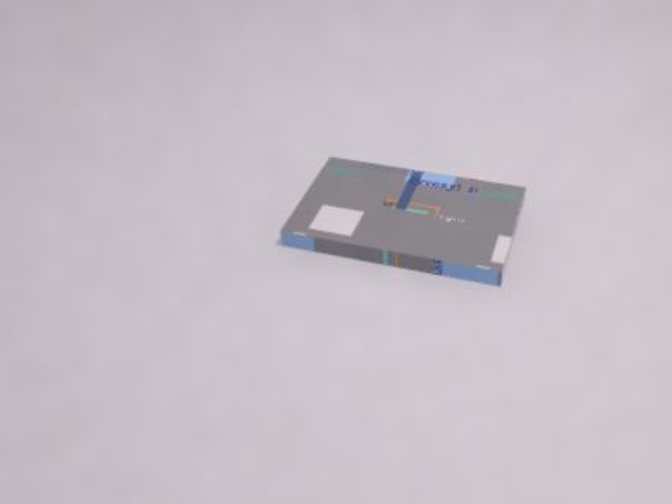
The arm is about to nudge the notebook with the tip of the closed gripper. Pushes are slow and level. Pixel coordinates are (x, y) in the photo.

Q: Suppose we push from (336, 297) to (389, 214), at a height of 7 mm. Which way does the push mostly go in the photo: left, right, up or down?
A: up

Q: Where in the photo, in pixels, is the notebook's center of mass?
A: (407, 215)

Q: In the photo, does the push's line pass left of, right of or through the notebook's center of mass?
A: Left of it

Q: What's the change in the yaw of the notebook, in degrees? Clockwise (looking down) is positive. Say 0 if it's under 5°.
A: 11
